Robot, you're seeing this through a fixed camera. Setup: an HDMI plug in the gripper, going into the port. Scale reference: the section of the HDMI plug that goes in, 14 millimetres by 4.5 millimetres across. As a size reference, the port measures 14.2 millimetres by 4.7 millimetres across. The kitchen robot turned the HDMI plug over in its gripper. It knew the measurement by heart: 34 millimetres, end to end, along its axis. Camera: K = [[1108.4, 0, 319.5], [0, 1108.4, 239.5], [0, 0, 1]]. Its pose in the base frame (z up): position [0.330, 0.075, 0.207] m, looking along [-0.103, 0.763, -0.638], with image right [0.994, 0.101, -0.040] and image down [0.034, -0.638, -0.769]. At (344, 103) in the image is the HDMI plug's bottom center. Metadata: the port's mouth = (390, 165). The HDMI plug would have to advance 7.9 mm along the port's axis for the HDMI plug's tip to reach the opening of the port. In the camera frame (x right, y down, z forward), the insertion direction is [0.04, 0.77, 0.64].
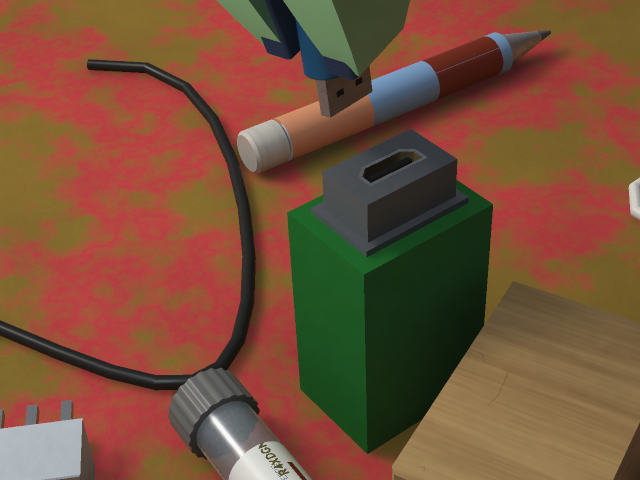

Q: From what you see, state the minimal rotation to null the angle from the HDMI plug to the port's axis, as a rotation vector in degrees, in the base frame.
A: [7, 6, 0]
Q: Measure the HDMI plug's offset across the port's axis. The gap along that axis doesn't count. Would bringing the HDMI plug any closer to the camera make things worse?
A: No
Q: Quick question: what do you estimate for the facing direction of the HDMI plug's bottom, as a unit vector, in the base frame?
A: [0.11, -0.12, -0.99]
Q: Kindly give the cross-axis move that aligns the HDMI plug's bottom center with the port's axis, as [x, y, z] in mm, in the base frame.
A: [10.5, -11.4, 0.0]
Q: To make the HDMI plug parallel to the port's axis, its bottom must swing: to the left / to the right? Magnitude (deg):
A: Left, 6 degrees
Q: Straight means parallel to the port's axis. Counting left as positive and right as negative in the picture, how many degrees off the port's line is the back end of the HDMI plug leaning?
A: 6°
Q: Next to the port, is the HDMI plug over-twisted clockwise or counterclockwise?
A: counterclockwise
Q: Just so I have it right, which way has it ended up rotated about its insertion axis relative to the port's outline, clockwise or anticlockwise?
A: Anticlockwise
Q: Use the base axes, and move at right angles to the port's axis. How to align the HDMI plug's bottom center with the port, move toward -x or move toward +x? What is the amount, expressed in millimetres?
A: +x, 10.5 mm
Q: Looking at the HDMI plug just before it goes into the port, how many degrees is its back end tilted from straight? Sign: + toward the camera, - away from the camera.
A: -7°
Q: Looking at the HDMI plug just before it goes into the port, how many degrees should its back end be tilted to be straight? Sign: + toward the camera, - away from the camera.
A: +7°
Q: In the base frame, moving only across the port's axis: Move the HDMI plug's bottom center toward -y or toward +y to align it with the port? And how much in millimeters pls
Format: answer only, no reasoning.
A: -y, 11.4 mm
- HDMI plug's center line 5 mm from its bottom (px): (341, 82)
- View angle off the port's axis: 54 degrees
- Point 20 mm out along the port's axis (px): (390, 84)
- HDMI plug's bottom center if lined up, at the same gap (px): (390, 134)
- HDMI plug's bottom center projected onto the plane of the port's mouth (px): (345, 133)
